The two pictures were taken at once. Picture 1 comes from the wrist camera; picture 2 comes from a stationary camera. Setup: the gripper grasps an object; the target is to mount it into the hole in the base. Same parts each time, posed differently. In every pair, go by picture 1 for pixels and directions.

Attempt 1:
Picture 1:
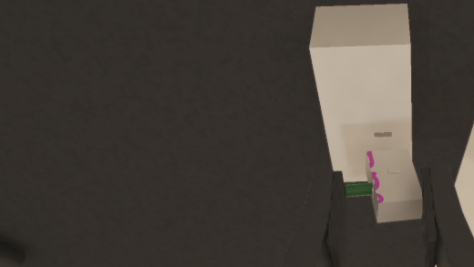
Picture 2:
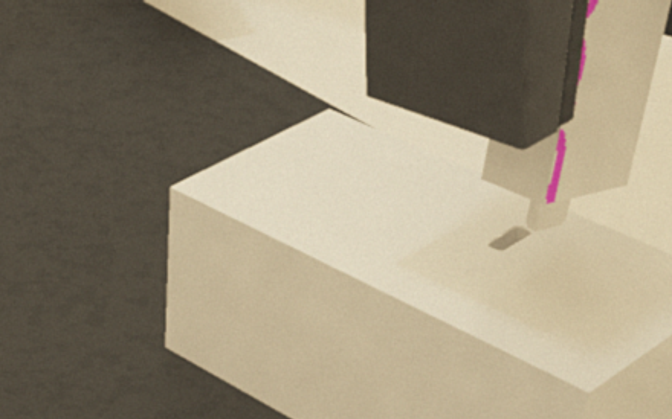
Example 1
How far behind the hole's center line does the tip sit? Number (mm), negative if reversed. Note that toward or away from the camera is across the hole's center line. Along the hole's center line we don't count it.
3.9
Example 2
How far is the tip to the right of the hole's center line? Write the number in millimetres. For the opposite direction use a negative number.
0.2
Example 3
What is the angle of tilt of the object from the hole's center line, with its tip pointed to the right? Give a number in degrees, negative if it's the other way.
-10
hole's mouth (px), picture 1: (382, 134)
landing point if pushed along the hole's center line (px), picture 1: (383, 143)

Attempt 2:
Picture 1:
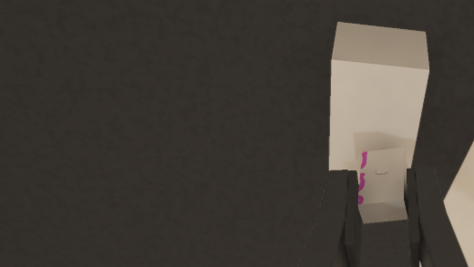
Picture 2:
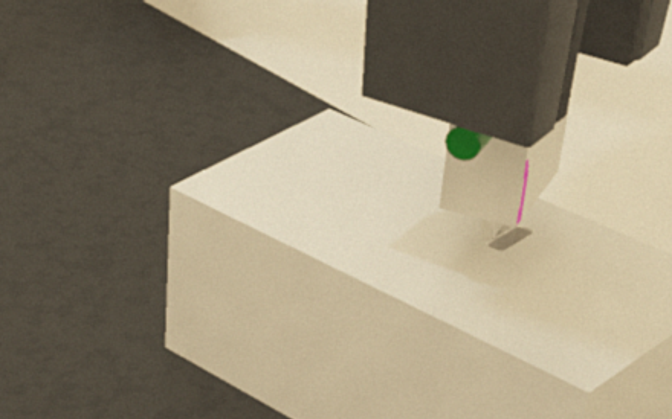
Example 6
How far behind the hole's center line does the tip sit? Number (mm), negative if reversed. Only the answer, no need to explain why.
-2.2
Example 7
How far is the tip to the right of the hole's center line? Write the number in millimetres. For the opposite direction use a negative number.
0.2
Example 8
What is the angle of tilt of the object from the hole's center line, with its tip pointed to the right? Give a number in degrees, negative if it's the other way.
1
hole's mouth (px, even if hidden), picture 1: (384, 153)
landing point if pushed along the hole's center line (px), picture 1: (385, 148)

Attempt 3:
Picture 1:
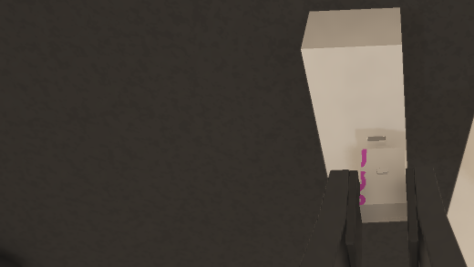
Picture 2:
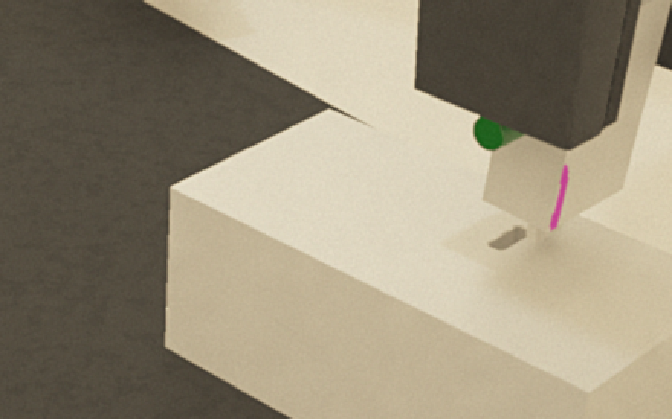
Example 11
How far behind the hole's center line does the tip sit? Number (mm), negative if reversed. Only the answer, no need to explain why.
2.7
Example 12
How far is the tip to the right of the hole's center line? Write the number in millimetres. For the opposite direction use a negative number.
2.2
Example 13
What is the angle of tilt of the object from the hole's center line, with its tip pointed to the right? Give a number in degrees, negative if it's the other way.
-1
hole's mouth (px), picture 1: (376, 139)
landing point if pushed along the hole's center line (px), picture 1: (383, 145)

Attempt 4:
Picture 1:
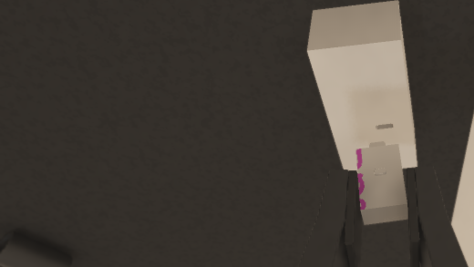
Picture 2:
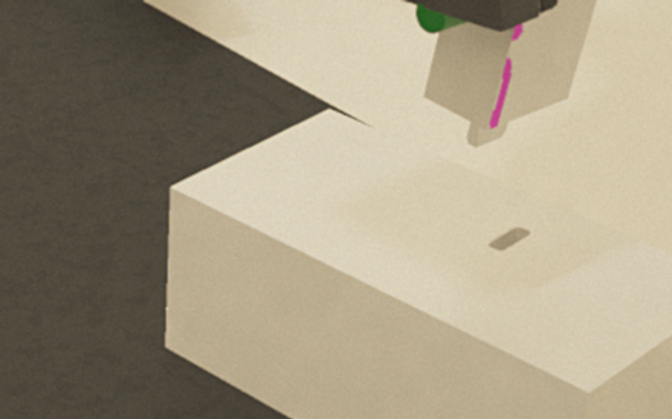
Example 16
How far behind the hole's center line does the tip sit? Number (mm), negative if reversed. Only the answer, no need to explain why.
-3.3
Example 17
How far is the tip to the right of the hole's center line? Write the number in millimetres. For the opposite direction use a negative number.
-2.6
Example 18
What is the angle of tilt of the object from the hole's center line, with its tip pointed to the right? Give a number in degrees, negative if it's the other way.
-4
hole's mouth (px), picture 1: (384, 126)
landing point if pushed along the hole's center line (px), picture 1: (376, 119)

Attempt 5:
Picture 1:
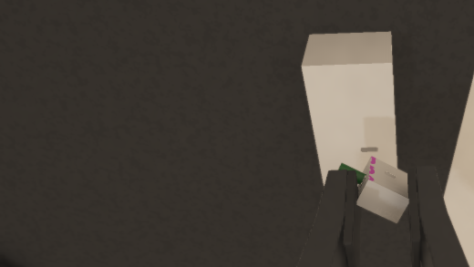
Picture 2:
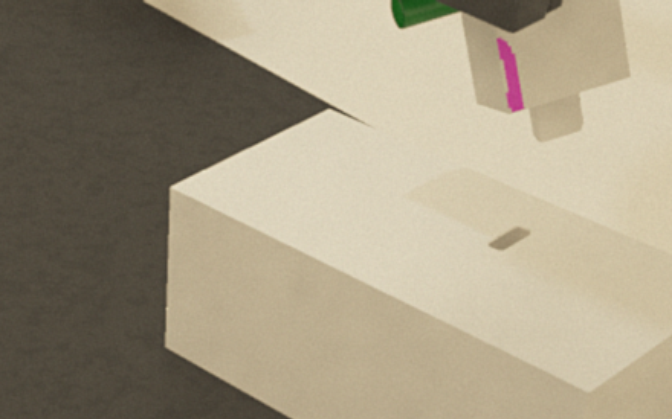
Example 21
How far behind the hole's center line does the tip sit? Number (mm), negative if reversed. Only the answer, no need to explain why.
0.5
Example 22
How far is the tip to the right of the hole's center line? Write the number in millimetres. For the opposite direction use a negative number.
5.2
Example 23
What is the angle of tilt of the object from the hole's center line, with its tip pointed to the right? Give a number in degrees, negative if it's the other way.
1
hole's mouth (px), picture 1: (369, 149)
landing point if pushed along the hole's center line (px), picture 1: (383, 151)
